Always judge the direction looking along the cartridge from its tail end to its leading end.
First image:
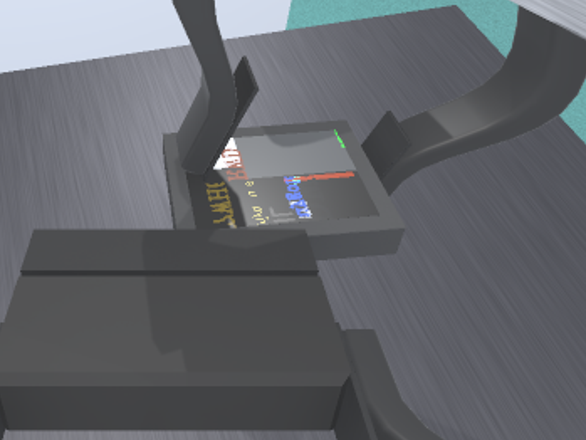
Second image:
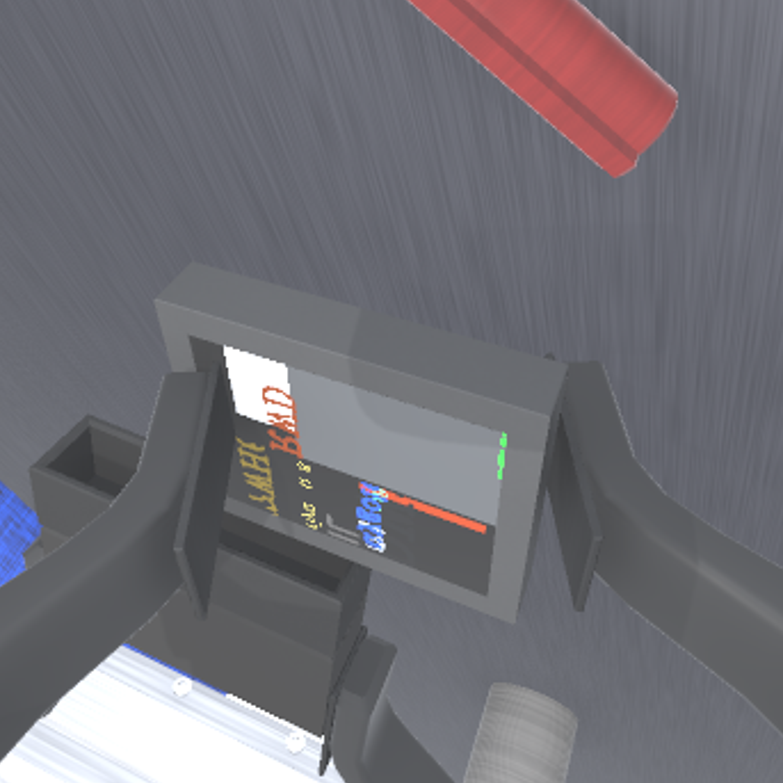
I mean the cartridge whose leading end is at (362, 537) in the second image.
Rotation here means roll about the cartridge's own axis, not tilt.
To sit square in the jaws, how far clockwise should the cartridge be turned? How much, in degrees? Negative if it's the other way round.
-24.6
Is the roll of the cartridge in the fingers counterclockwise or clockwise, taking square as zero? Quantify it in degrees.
clockwise, 24.6 degrees
